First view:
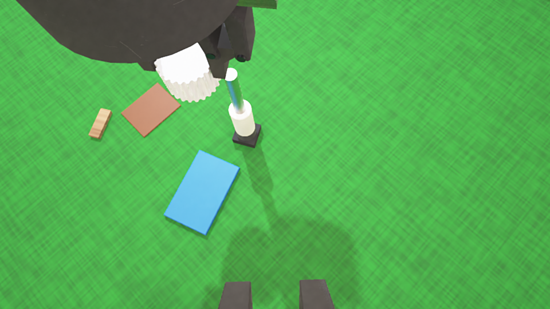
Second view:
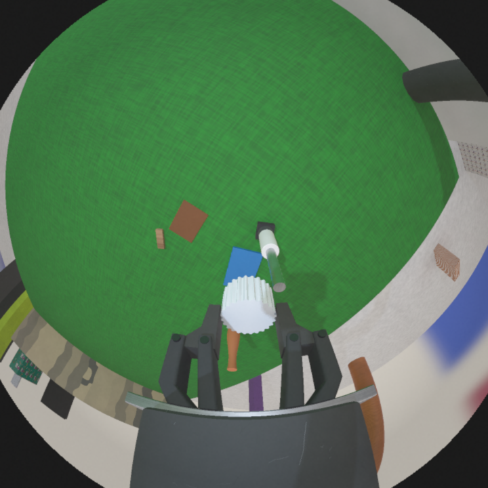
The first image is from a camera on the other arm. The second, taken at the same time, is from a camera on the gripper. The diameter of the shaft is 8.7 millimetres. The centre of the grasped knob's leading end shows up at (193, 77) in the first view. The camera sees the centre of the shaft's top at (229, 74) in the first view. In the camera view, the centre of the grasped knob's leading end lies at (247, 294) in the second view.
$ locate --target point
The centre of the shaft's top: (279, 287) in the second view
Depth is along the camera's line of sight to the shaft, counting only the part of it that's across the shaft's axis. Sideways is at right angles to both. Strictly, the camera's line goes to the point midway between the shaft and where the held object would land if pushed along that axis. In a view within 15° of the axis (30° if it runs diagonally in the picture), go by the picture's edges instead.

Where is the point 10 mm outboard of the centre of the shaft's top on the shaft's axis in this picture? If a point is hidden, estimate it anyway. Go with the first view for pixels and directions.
(227, 65)
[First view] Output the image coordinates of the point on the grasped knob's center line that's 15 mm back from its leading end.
(187, 64)
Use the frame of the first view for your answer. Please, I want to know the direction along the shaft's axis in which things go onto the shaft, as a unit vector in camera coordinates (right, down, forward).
[0.03, 0.32, 0.95]
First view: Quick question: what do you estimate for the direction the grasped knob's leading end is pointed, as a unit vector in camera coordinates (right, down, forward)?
[0.03, 0.33, 0.94]
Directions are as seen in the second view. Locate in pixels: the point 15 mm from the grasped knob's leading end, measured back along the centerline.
(248, 310)
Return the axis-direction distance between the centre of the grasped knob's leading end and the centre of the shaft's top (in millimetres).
0
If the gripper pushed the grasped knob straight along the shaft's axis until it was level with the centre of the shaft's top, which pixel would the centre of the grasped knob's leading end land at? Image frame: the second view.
(247, 294)
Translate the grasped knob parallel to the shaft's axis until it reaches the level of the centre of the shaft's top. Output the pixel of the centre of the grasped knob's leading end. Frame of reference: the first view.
(193, 78)
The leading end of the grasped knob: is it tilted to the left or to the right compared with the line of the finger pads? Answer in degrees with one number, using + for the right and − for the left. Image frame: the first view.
0
